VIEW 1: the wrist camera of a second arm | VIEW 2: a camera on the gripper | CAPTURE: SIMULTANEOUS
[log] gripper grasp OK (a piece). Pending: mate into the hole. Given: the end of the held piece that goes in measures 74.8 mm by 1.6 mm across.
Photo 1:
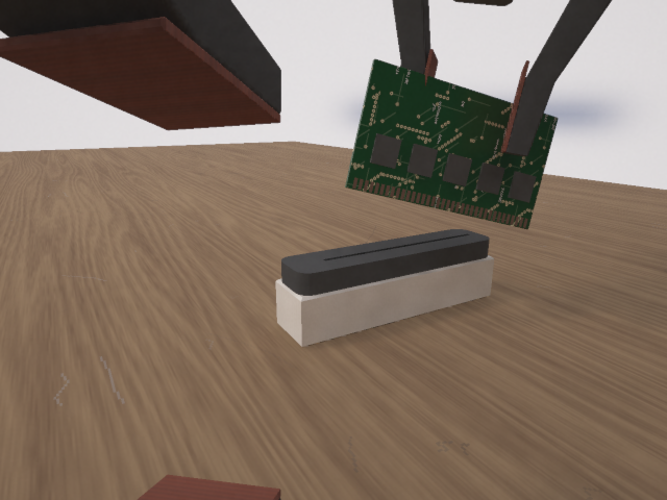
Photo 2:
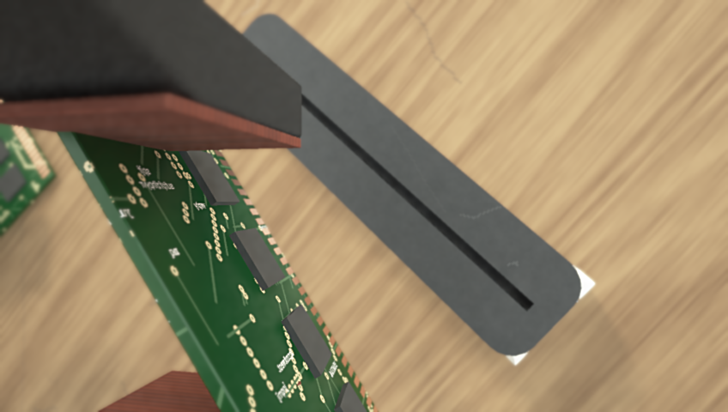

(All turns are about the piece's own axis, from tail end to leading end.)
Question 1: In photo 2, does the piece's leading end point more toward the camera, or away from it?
Away

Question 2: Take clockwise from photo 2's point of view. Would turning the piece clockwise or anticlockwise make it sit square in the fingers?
Clockwise

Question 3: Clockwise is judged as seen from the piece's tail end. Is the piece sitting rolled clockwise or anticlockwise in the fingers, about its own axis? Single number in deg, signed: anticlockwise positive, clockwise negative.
32
